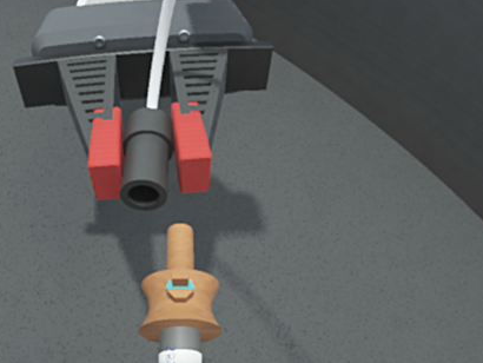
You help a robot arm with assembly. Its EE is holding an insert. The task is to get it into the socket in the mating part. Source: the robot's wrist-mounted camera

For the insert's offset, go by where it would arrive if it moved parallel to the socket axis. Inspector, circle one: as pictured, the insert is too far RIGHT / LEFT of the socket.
Right
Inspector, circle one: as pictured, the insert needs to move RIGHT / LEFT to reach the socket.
Left
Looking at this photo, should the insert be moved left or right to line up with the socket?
It should be moved left.
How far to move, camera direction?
7.7 mm toward the camera.
